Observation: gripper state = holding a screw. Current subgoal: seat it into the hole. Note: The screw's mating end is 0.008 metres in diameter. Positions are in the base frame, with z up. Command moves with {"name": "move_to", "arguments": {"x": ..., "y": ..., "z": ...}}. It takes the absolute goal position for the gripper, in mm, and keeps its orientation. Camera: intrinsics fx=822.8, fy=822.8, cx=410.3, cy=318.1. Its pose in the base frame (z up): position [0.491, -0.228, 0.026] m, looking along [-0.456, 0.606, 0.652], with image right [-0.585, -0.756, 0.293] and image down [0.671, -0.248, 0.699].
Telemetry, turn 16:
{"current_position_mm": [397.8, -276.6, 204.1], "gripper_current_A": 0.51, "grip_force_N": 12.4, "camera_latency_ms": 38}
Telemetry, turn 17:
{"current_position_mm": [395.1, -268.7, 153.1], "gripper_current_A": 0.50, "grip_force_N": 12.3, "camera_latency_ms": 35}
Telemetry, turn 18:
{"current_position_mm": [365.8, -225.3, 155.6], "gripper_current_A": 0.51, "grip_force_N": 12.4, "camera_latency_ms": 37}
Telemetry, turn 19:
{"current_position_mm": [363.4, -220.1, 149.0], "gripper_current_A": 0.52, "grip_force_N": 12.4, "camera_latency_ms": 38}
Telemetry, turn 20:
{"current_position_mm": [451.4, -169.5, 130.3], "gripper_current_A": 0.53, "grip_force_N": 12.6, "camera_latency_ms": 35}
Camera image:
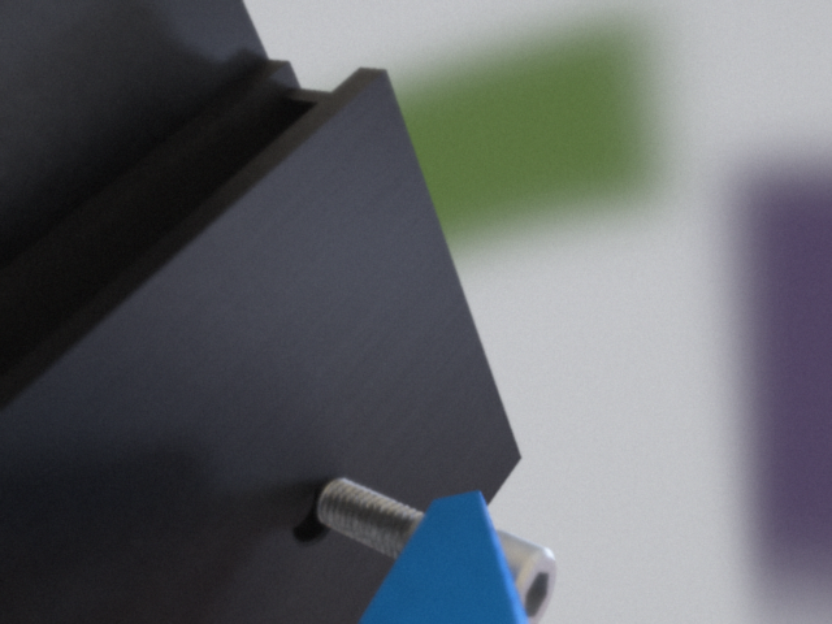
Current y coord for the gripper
-169.5
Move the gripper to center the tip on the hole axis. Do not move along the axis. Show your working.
Now at [451.4, -169.5, 130.3]
Move by [3.8, 0.0, -0.2]
x: 451.4 + 3.8 = 455.2
y: -169.5 + 0.0 = -169.5
z: 130.3 - 0.2 = 130.1
Answer: {"name": "move_to", "arguments": {"x": 455.2, "y": -169.5, "z": 130.1}}
